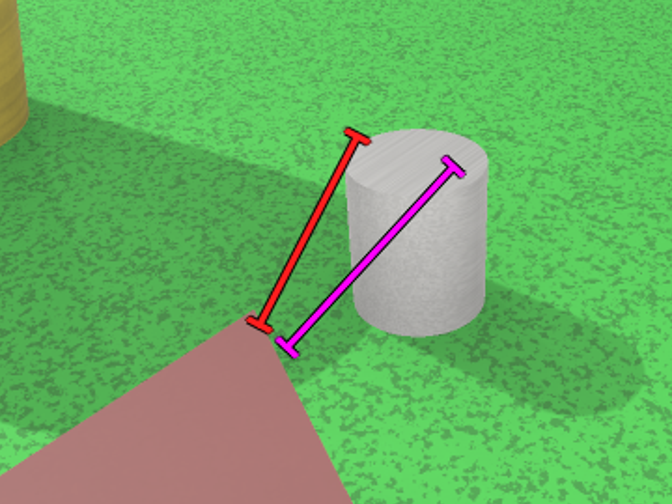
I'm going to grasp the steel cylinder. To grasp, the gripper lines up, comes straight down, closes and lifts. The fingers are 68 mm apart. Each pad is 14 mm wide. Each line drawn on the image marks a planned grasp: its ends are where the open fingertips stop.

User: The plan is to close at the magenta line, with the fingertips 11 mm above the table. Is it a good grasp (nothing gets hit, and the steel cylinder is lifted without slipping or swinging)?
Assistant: Yes.
